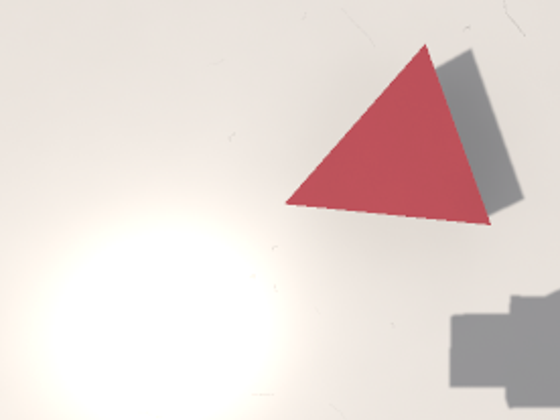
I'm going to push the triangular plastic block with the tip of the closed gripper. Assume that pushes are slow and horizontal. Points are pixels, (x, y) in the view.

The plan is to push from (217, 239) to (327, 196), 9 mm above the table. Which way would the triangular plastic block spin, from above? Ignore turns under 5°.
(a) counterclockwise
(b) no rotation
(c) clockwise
b
